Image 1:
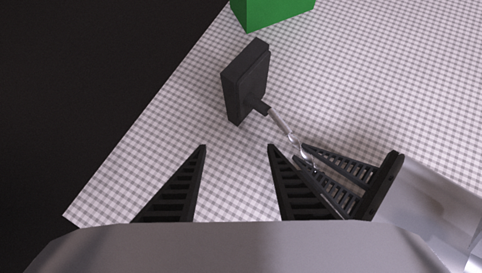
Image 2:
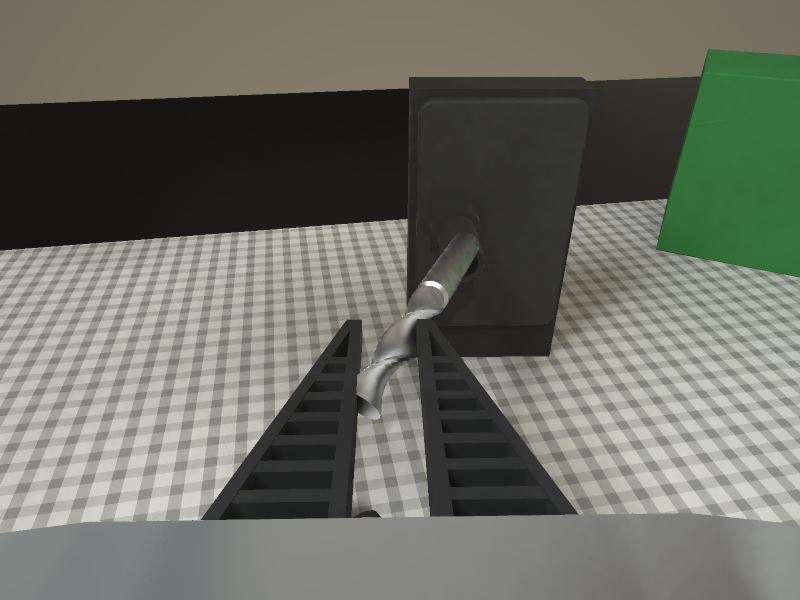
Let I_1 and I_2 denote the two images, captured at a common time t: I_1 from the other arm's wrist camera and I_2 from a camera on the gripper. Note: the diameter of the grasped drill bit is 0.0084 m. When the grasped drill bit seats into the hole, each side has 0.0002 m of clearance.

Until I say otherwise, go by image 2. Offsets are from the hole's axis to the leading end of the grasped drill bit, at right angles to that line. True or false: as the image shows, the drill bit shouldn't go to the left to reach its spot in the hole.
False
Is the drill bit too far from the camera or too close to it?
Too close to the camera, by 7.1 mm.
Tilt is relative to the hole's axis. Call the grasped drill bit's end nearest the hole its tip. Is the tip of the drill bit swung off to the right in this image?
Yes.
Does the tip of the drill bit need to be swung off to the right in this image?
No.
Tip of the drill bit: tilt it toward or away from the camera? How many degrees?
Toward, 10°
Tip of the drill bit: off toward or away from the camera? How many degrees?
Away, 10°
